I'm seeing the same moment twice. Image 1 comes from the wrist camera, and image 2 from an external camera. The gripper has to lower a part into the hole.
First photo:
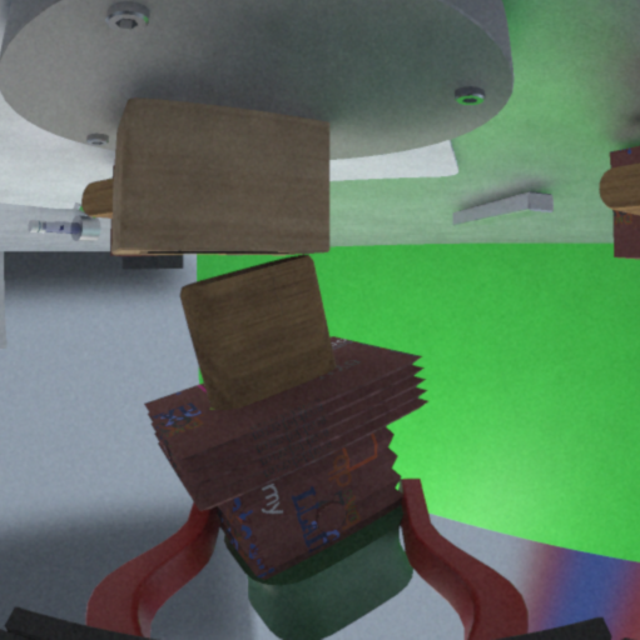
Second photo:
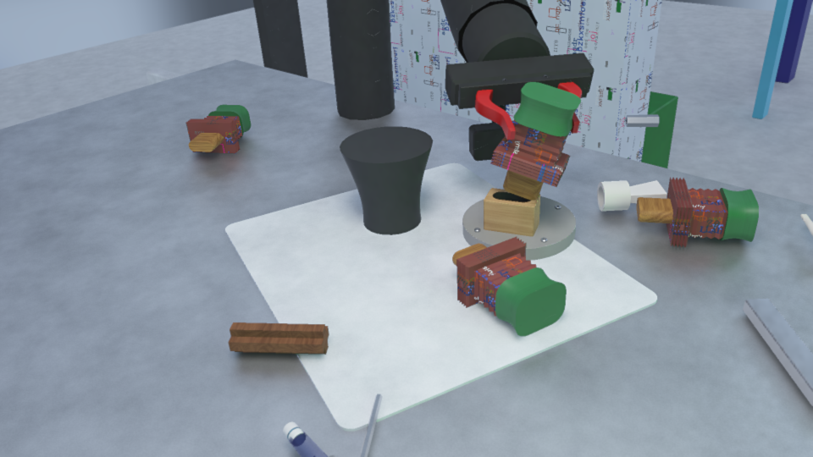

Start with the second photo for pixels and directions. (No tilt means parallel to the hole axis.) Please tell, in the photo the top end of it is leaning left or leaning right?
right
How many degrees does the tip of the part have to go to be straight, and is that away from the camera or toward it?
3.6°, toward the camera
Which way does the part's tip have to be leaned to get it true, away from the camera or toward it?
Toward
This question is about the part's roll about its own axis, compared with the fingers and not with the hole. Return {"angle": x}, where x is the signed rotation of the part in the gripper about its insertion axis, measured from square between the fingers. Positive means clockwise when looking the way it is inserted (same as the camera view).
{"angle": 31.9}
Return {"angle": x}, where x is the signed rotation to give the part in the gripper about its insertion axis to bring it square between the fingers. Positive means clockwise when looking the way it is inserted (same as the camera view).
{"angle": -31.9}
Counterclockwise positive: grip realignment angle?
+31.9°
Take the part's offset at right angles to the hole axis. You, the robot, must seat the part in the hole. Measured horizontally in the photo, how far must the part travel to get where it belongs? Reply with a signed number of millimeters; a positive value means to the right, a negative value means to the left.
-6.4 mm
